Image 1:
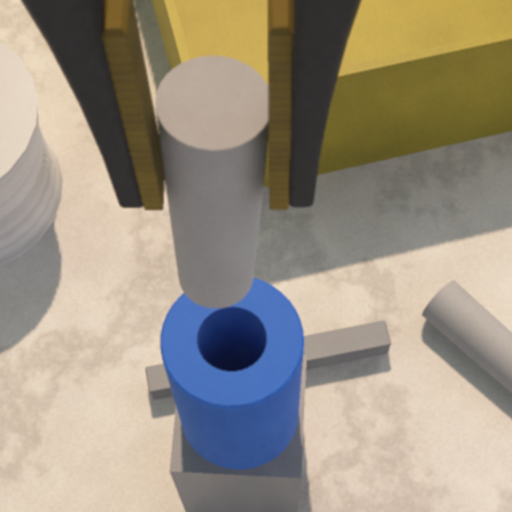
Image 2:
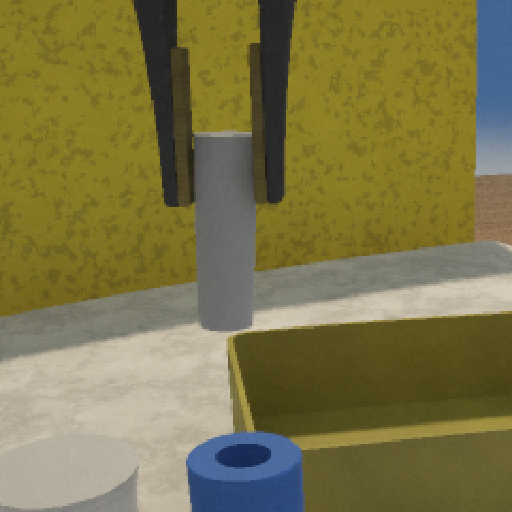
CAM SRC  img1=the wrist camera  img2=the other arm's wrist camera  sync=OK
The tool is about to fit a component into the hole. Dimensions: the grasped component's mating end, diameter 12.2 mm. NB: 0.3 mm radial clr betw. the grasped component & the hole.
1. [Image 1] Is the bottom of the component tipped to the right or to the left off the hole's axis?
left

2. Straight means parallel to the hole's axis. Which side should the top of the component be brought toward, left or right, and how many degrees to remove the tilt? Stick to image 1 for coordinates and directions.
Left, 3°

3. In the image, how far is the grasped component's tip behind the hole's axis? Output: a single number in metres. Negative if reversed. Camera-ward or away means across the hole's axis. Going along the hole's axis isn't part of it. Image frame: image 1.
-0.0031

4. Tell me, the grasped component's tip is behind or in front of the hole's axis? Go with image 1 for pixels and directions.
in front

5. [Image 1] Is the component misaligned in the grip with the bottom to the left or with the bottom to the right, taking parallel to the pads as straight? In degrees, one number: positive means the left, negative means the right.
+3

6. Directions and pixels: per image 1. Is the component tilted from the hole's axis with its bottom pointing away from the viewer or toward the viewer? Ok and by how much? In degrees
toward, 2°

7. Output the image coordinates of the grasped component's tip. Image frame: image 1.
(215, 274)

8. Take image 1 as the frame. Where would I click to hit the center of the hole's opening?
(231, 338)

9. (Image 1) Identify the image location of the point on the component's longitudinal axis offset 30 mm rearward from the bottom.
(214, 154)

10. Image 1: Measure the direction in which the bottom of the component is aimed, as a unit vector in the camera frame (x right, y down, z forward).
[-0.04, 0.40, 0.91]

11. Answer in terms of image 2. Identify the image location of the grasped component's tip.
(226, 324)

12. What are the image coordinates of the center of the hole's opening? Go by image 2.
(243, 455)

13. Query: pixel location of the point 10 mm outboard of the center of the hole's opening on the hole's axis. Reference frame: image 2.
(240, 414)

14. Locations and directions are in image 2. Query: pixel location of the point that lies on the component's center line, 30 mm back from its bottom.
(225, 181)

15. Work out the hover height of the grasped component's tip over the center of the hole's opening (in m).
0.0321 m

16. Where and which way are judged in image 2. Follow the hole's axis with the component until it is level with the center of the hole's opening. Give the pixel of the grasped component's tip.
(236, 461)

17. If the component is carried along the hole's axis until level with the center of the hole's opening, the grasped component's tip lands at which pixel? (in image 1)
(226, 355)
